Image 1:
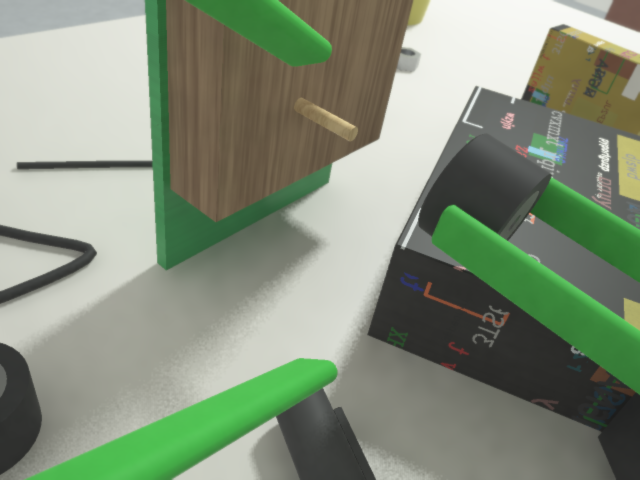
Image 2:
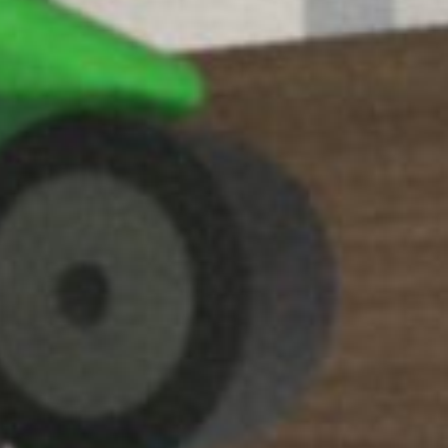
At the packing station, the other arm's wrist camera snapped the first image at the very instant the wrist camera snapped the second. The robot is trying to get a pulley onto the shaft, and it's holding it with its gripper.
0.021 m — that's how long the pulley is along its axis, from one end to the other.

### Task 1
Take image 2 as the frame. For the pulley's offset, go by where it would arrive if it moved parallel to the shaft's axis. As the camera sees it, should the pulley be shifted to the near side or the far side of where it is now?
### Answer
the far side

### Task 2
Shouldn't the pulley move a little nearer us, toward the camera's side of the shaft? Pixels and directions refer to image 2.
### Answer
No

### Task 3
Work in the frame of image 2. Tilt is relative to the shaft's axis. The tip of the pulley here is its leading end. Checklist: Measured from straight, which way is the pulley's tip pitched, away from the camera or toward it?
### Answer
The tip is pitched 7° toward the camera.

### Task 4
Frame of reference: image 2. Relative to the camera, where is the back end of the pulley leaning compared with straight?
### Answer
Away from the camera
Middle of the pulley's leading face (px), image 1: (452, 181)
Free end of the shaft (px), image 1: (353, 134)
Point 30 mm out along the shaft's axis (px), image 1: (431, 177)
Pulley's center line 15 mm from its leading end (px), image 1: (496, 211)
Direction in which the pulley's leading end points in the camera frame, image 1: [-0.73, -0.59, 0.34]
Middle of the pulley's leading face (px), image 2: (189, 291)
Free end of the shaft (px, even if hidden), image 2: (270, 290)
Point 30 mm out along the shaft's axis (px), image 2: (187, 294)
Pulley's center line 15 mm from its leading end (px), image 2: (115, 294)
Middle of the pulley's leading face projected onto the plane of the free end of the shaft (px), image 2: (290, 288)
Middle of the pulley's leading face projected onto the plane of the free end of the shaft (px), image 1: (354, 127)
